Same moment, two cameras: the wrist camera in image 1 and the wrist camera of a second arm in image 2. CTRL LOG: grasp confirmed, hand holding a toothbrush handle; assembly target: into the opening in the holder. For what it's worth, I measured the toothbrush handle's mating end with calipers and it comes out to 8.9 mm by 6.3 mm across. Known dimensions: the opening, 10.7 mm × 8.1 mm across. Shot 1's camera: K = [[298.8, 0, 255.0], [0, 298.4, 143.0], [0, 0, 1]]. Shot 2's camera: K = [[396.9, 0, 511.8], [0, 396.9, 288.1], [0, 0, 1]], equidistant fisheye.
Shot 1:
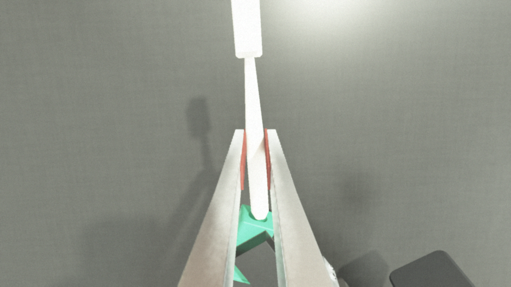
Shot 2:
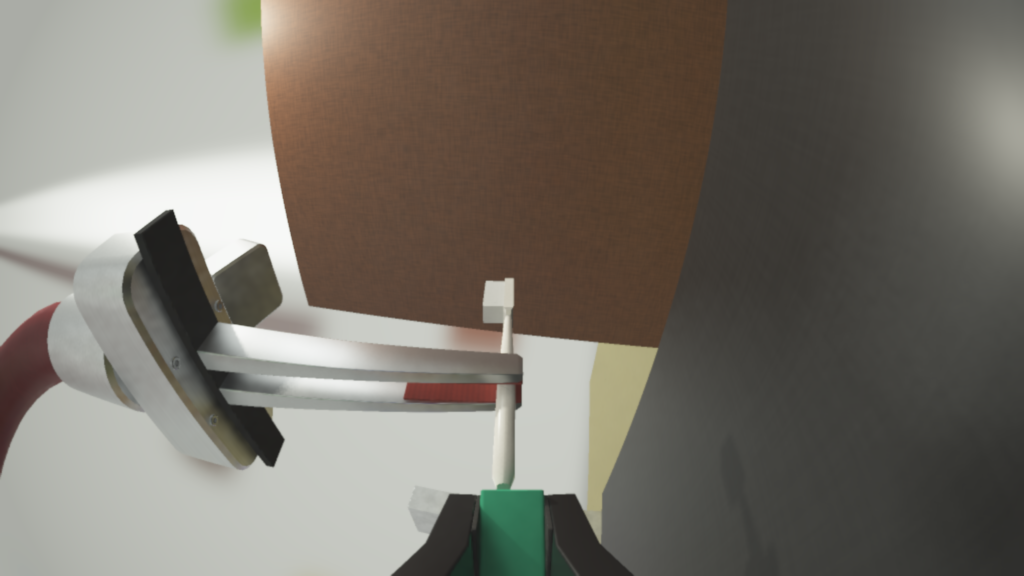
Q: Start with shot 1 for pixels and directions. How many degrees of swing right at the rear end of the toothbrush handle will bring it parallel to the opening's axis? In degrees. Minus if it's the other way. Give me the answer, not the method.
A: 21
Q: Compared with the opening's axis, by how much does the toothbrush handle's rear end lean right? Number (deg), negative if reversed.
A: -21
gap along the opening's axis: 1.6 mm
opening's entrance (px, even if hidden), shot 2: [512, 494]
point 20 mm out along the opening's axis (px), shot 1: [270, 185]
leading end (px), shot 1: [260, 217]
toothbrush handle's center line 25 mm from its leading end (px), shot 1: [257, 174]
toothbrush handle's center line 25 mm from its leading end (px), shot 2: [505, 420]
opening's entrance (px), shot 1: [257, 216]
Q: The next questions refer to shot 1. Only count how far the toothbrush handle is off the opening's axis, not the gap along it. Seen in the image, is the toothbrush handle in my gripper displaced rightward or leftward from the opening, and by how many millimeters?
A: Rightward, 1.3 mm
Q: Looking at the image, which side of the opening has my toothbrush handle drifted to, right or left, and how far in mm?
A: Right, 1.3 mm
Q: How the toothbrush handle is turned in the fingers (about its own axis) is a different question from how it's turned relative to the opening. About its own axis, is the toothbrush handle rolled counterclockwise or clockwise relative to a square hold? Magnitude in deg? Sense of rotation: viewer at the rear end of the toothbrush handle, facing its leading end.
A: 0°
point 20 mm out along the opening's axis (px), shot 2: [512, 427]
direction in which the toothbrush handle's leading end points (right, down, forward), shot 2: [-0.01, 0.51, -0.86]
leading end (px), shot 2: [503, 487]
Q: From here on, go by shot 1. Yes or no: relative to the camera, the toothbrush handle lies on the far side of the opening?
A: No
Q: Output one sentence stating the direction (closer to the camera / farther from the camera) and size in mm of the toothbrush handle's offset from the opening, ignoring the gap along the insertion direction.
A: The toothbrush handle is 2.2 mm closer to the camera.
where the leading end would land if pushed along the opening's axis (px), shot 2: [503, 493]
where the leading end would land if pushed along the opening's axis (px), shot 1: [259, 219]
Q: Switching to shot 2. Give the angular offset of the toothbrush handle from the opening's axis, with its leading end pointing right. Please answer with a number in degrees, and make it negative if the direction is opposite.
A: -1
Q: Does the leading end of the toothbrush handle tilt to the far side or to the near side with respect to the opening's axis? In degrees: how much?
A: near side, 22°
